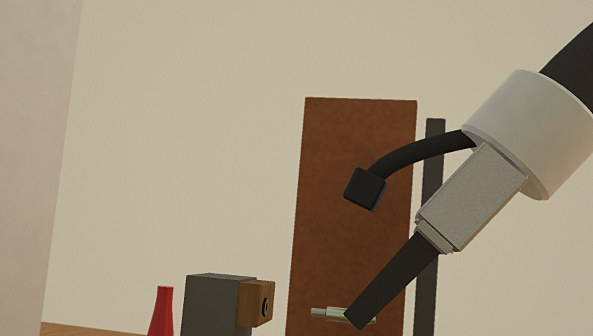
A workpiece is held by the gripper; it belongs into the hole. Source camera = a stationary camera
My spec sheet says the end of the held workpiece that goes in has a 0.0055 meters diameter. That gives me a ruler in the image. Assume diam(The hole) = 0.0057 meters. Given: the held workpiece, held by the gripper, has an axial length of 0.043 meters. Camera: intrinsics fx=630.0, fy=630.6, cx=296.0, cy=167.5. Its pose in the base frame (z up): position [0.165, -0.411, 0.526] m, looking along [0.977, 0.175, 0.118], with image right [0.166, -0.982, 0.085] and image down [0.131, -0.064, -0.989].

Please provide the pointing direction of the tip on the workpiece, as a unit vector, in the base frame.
[0.00, 1.00, 0.00]
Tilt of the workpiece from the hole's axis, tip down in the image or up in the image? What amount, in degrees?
0.0 degrees
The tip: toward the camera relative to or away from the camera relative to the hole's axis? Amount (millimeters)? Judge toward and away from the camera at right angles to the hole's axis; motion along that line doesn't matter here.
Can't tell exactly from this view: somewhere between 4 mm toward and 10 mm away. I'd look again from closer, or from another side.
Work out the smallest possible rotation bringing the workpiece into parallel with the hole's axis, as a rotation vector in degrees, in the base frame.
[0, 0, 0]
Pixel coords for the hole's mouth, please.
(266, 307)
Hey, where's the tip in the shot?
(310, 311)
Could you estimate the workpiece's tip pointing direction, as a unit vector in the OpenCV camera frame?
[-0.98, -0.06, 0.18]
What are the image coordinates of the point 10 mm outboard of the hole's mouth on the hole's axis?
(280, 308)
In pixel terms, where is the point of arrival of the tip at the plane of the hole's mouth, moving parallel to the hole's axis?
(266, 307)
